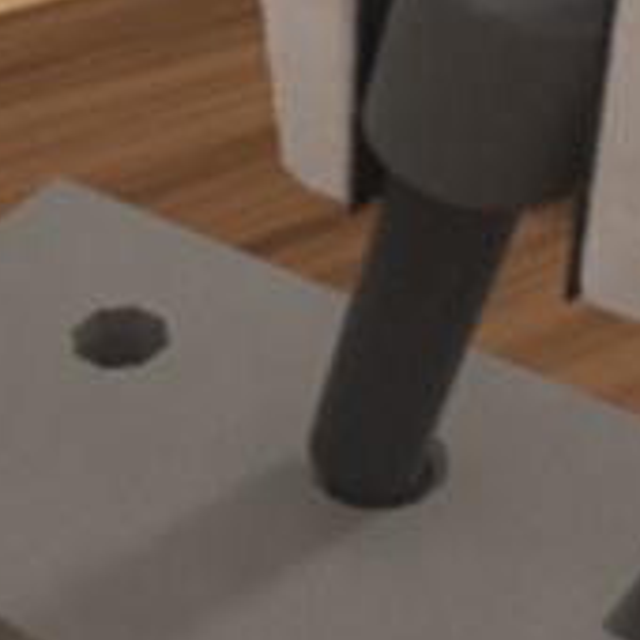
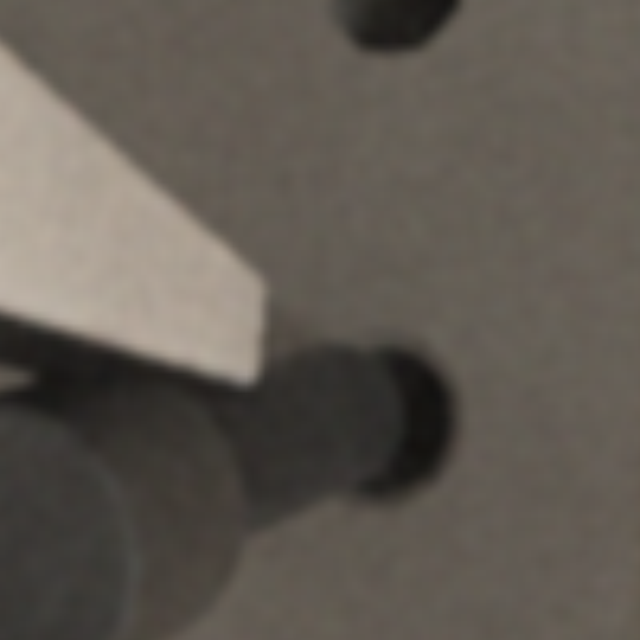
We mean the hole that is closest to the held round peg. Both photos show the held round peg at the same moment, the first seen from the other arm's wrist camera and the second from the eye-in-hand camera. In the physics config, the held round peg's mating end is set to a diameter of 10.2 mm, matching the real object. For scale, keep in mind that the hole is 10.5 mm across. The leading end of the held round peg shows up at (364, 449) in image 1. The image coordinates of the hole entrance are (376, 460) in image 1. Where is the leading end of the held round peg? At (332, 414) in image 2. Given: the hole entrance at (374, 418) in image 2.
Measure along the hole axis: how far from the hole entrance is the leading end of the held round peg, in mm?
3 mm
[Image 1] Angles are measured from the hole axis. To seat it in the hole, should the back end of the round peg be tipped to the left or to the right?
left
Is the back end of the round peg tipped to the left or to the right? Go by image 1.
right
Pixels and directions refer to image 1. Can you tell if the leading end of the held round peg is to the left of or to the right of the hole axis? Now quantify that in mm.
left, 1 mm
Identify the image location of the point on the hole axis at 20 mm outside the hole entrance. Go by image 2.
(272, 389)
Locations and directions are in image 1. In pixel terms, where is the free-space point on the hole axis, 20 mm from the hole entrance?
(382, 286)
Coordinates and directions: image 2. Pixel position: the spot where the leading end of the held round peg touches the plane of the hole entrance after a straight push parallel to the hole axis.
(346, 418)
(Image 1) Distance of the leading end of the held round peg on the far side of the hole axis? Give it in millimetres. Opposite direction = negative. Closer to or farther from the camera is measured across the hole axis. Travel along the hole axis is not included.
-2
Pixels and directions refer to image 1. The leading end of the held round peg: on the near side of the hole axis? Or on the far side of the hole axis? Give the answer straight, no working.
near side
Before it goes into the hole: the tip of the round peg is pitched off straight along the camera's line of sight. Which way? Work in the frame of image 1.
Away from the lens
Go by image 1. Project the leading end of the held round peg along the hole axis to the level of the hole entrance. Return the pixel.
(363, 473)
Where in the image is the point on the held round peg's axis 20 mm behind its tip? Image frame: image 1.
(418, 295)
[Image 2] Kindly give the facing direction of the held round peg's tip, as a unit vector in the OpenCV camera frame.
[0.46, -0.16, 0.87]
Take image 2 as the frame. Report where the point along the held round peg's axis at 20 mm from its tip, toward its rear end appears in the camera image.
(224, 459)
